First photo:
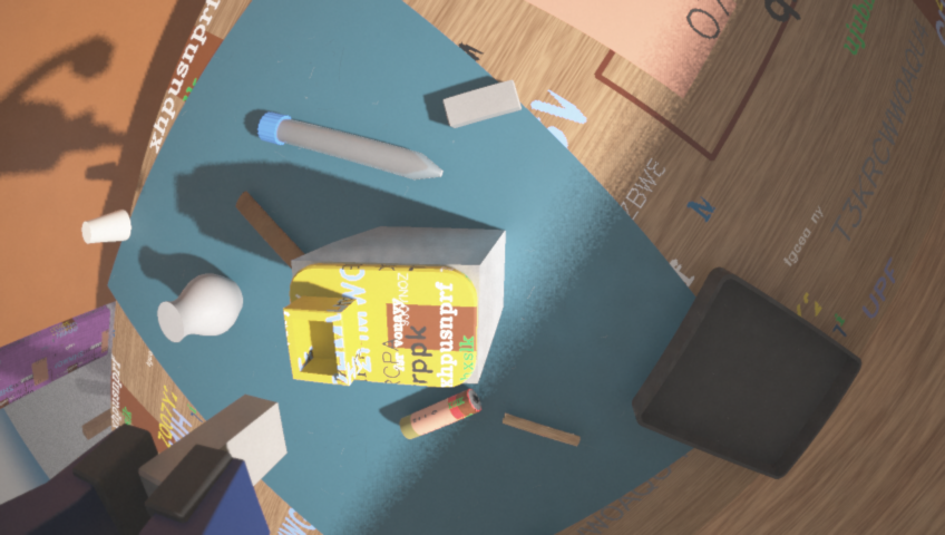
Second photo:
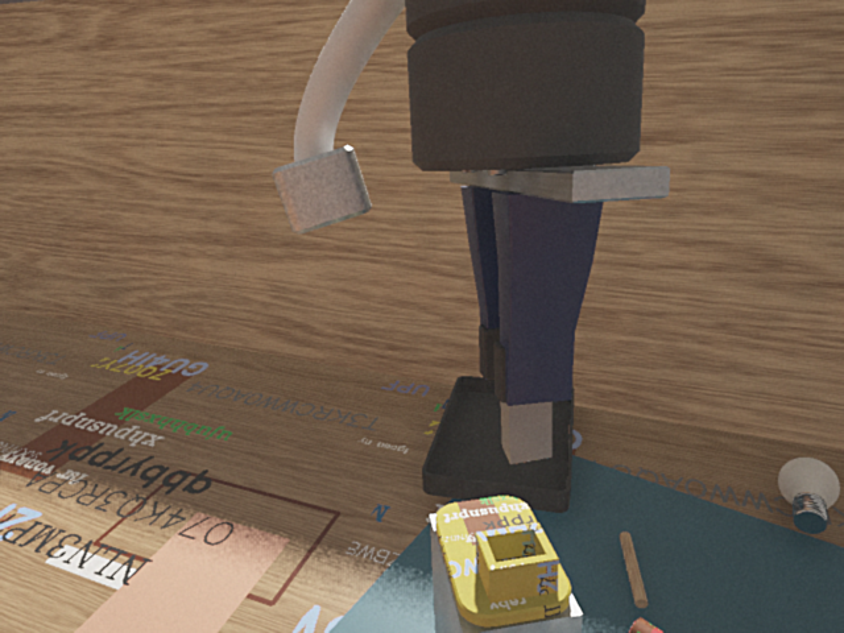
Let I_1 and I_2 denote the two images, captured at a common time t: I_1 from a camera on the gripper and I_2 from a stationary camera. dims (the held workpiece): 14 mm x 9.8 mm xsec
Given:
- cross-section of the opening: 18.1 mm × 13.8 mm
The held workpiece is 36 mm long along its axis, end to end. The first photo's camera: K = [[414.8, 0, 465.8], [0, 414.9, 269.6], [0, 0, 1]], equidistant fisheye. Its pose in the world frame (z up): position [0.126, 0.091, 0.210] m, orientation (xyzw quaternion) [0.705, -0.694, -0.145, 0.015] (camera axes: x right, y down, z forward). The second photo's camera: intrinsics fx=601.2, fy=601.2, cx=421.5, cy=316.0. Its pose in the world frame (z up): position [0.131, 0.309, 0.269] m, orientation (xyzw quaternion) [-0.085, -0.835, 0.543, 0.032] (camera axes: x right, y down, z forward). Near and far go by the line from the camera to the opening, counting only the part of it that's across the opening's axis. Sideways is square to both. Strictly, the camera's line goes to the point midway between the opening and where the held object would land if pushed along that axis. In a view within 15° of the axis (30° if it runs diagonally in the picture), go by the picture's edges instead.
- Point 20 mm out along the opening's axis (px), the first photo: (285, 377)
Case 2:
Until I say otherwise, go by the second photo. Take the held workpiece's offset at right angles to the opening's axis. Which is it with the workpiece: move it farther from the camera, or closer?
Move it closer to the camera, 3.1 mm.
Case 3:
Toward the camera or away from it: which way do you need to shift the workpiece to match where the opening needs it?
Toward
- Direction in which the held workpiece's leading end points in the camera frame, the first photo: [0.18, -0.18, 0.97]
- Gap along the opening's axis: 34.9 mm
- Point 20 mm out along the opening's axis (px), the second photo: (515, 496)
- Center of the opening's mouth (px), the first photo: (315, 348)
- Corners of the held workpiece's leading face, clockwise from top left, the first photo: (249, 395), (277, 403), (285, 448), (258, 440)
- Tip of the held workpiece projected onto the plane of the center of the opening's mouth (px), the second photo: (526, 539)
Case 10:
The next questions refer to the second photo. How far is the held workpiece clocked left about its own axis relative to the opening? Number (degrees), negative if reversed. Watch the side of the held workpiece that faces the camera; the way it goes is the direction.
1
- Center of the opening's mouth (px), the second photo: (515, 545)
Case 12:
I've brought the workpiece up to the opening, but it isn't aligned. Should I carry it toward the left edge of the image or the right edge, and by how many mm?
The left edge, 3.9 mm
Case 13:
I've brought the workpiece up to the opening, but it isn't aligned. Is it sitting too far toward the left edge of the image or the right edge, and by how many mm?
The right edge, 3.9 mm
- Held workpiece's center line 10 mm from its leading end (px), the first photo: (242, 443)
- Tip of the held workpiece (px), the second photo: (526, 453)
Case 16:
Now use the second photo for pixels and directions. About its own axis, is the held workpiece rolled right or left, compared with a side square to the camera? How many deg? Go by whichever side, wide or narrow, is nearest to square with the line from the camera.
Right, 17 degrees
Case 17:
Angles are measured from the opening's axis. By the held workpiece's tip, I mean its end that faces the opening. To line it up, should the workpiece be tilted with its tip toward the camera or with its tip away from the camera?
Tilt it 6° with its tip toward the camera.
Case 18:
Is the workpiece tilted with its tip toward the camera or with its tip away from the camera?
It's tilted 6° with its tip away from the camera.
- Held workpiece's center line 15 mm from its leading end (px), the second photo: (526, 415)
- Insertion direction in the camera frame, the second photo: [0.05, 0.95, 0.31]
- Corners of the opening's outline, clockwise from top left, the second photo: (485, 536), (533, 528), (547, 554), (495, 562)
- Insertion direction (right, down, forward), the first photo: [0.08, -0.23, 0.97]
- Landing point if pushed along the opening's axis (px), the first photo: (322, 362)
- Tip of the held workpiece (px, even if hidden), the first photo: (267, 422)
